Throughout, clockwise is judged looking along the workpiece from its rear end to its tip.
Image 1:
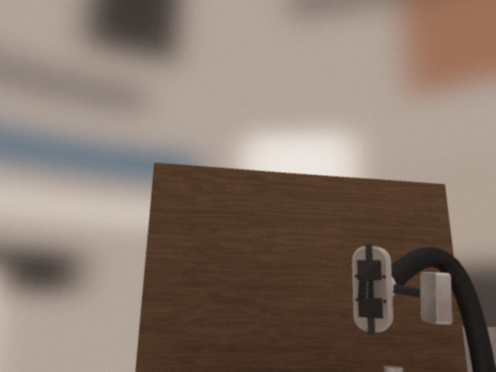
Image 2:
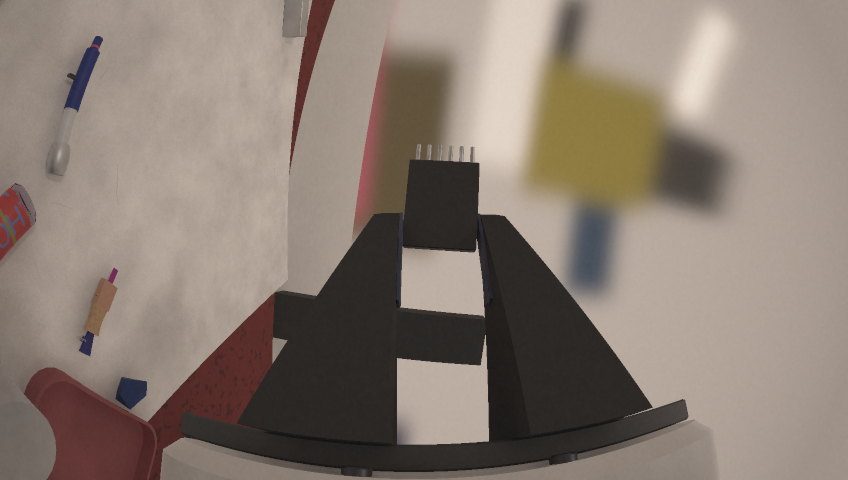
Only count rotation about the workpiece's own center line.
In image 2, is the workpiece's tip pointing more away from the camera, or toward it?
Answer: away
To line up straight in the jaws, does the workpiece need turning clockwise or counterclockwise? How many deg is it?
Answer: clockwise, 6°
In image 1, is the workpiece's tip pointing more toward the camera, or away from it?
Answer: toward
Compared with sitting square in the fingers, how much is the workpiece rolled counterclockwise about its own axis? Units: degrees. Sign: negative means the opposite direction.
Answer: 6
